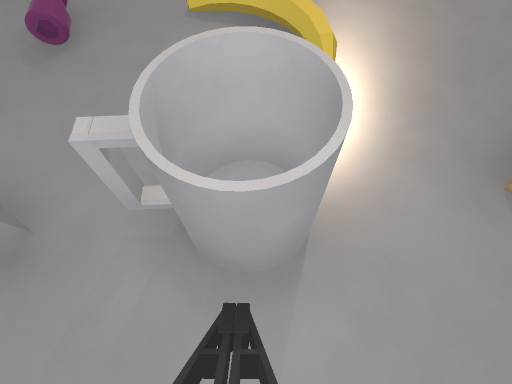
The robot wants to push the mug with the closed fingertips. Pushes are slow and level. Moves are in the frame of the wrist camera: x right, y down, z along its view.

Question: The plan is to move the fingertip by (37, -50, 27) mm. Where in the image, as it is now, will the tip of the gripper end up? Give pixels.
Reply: (312, 191)

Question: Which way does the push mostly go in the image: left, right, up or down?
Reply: up

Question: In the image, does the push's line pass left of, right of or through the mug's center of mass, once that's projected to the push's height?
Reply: Right of it

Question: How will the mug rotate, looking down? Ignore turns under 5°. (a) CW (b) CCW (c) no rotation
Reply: b
